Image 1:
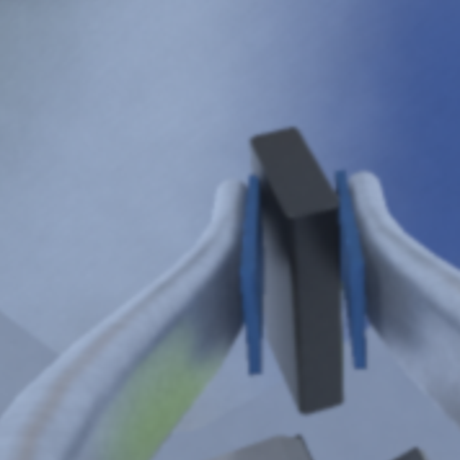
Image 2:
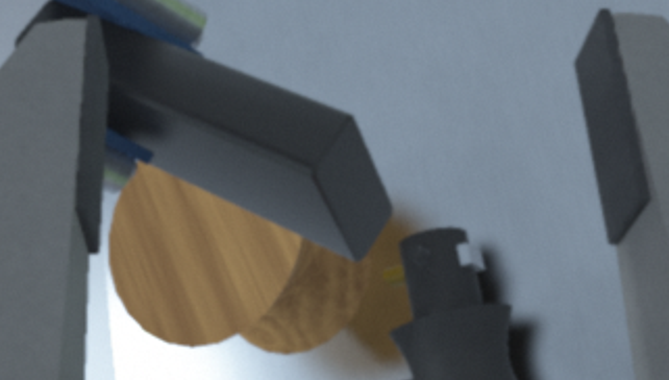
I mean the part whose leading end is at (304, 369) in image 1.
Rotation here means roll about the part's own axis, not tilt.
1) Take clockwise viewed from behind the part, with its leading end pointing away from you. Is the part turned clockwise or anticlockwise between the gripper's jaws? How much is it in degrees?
anticlockwise, 17°

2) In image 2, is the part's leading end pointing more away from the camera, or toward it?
toward

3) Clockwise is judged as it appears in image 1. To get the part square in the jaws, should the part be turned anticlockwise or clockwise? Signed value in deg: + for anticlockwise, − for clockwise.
-17
